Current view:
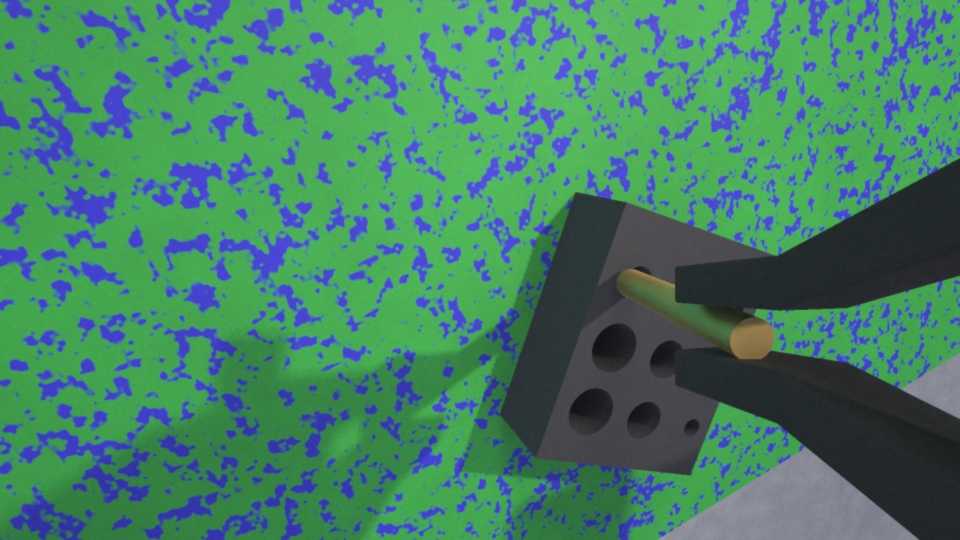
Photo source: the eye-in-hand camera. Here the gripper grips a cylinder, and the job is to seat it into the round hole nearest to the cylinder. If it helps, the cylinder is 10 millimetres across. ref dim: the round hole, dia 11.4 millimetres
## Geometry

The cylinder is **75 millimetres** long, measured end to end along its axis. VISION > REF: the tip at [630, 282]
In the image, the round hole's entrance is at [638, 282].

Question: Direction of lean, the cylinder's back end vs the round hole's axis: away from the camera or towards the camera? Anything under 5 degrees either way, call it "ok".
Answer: towards

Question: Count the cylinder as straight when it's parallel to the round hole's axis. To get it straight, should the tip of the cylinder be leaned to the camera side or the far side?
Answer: Lean it 17° to the camera side.

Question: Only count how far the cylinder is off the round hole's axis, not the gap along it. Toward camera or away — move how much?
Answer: 6 mm away from the camera.
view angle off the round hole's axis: 40 degrees
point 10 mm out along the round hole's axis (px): [656, 289]
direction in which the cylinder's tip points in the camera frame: [-0.06, -0.14, 0.99]
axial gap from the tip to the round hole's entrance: 4 mm
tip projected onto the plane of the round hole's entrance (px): [623, 280]
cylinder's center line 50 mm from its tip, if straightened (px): [743, 330]
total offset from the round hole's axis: 7 mm
